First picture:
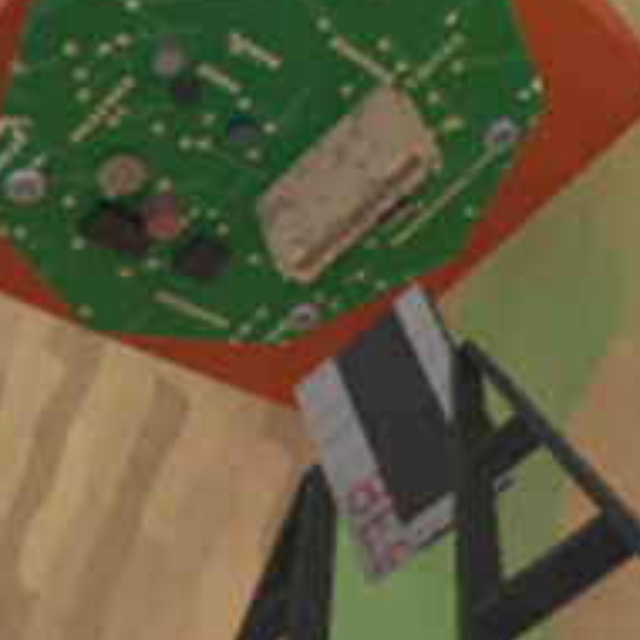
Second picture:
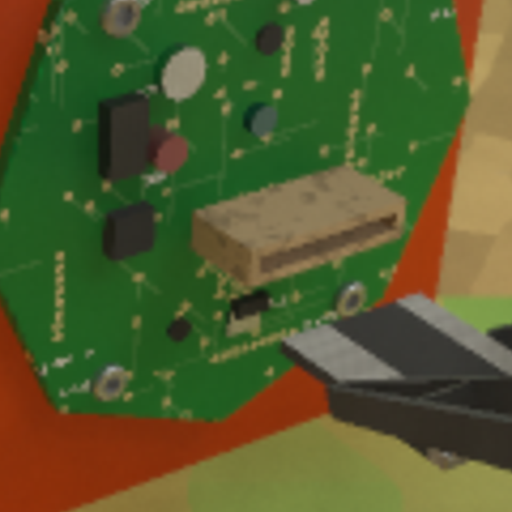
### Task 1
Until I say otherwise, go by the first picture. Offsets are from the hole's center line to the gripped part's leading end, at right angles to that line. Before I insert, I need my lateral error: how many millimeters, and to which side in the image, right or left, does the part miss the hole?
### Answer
6.6 mm, left
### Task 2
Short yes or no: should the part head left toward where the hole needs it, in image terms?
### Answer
No
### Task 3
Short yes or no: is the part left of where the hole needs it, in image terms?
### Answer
Yes
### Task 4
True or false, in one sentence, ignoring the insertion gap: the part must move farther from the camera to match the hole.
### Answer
False, it must not move farther from the camera.
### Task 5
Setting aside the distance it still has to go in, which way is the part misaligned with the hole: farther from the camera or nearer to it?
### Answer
Farther
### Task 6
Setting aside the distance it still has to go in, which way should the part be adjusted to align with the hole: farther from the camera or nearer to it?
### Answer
Nearer
